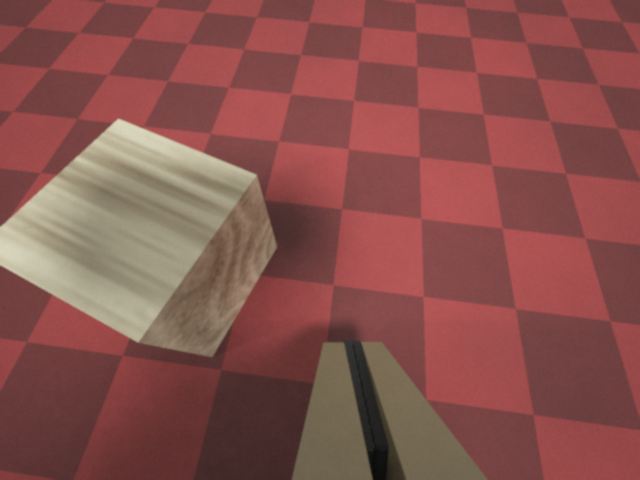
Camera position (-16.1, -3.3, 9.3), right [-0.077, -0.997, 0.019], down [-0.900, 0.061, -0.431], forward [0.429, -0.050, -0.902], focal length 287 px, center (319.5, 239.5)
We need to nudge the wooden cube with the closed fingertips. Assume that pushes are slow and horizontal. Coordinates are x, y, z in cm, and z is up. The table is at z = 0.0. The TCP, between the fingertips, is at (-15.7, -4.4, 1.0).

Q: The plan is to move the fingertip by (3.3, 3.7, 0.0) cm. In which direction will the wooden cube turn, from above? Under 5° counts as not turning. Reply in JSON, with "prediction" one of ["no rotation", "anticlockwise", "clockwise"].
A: {"prediction": "anticlockwise"}

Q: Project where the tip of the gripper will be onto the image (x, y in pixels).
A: (220, 253)
